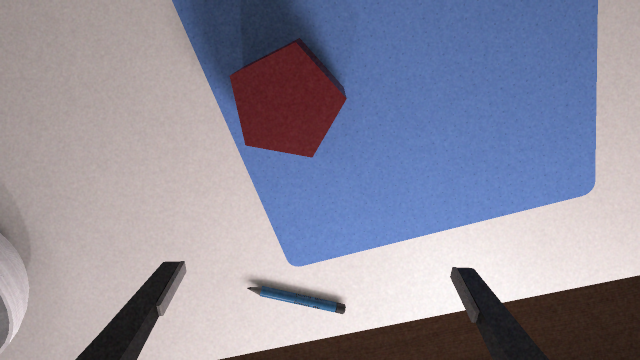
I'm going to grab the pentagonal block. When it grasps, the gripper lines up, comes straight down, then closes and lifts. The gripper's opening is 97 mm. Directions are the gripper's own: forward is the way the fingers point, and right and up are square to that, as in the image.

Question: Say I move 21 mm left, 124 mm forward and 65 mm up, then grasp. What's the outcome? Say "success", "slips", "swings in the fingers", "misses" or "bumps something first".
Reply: slips
